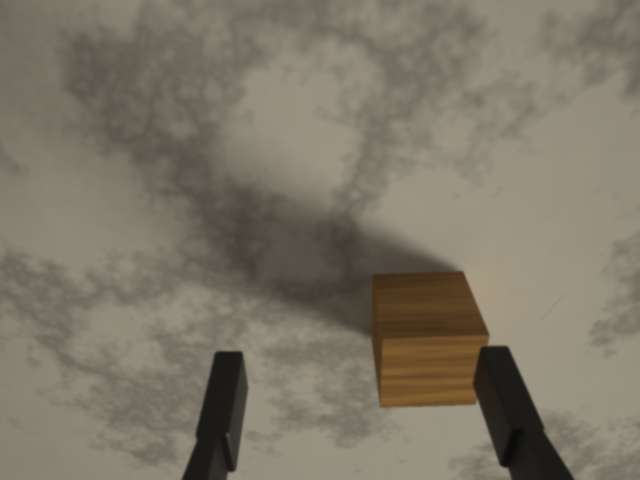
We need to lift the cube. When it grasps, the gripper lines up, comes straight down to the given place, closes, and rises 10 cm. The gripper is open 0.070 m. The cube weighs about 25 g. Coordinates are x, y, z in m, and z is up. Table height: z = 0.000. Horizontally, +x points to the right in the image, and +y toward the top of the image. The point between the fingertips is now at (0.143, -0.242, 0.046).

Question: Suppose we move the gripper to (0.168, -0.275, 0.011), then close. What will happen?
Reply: It's held firmly, and lifts cleanly.

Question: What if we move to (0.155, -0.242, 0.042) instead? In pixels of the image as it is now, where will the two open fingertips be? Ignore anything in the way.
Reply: (283, 359) and (508, 355)

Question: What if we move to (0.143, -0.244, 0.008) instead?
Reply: (259, 294) and (447, 290)
